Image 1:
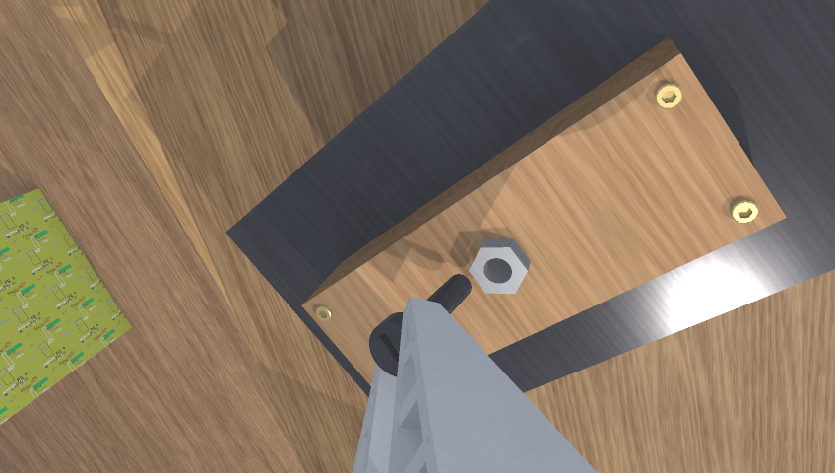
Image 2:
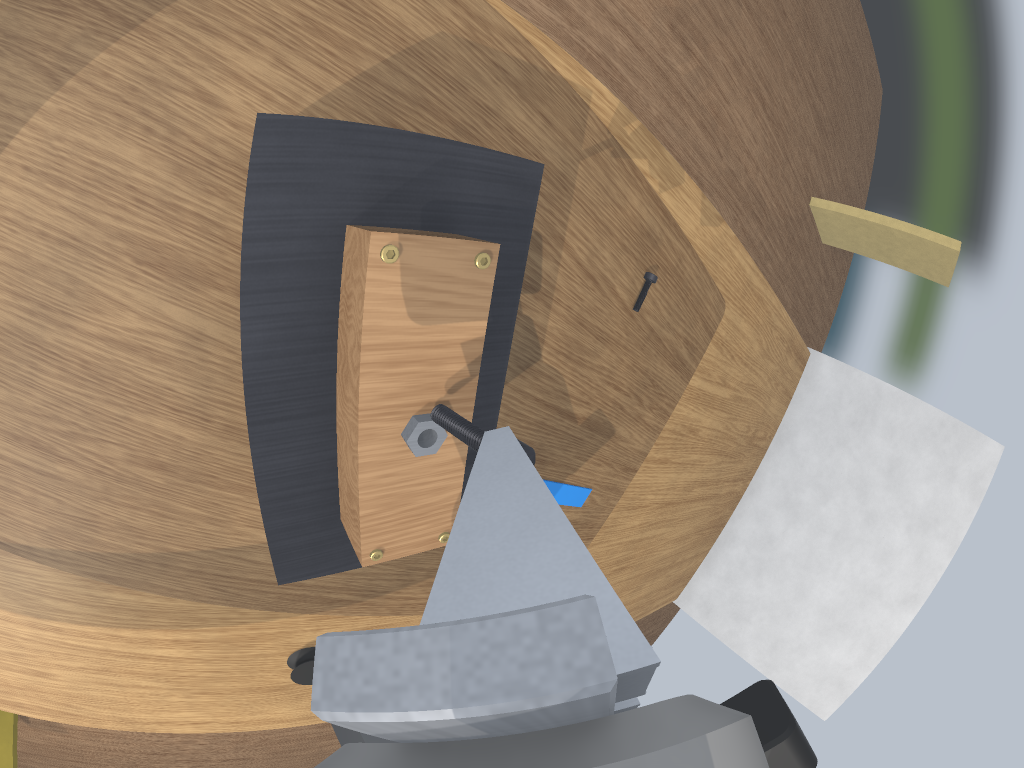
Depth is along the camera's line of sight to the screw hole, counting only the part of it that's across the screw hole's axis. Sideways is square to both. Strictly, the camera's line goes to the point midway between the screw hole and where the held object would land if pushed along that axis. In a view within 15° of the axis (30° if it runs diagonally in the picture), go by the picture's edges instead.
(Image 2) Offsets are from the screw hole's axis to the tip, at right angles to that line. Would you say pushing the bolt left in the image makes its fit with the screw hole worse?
No

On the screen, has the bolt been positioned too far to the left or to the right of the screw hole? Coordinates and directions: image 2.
It has been positioned too far to the right.

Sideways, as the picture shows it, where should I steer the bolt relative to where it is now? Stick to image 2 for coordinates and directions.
Further left

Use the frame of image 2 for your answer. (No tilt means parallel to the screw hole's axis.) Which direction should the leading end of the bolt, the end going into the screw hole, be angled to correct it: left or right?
right

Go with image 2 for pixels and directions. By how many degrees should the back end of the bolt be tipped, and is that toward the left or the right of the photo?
8.4°, toward the left.

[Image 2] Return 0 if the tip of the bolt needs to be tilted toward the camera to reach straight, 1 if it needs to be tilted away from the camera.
1

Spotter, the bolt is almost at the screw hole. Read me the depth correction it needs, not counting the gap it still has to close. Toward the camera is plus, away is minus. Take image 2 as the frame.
-5.8 mm

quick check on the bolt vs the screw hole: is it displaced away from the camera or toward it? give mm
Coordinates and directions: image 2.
toward the camera, 5.8 mm
